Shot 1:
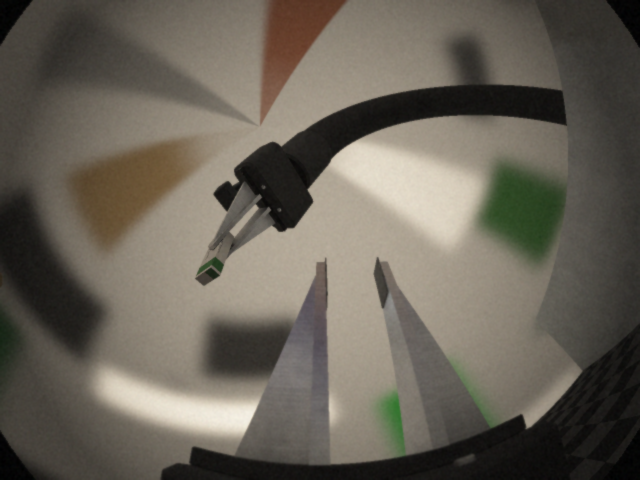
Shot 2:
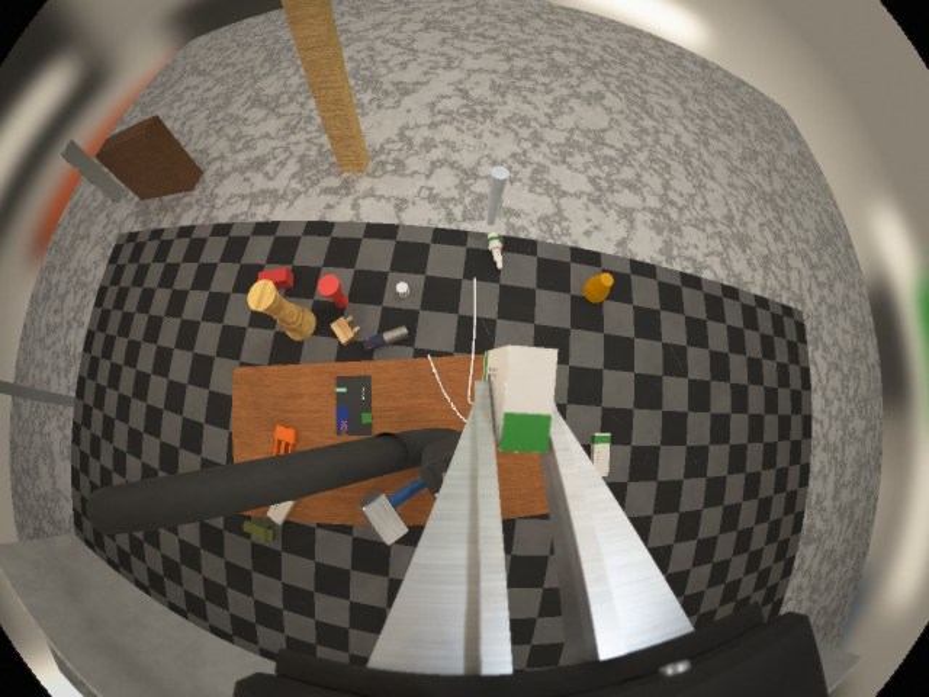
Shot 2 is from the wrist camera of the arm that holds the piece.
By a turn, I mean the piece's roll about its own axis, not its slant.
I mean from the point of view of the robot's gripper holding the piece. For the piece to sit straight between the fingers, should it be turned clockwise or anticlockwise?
Anticlockwise
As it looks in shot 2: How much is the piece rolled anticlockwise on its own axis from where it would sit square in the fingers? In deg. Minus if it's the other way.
-5
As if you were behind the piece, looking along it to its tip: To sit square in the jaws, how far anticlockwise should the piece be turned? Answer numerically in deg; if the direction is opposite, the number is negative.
5
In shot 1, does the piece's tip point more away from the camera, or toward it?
Toward
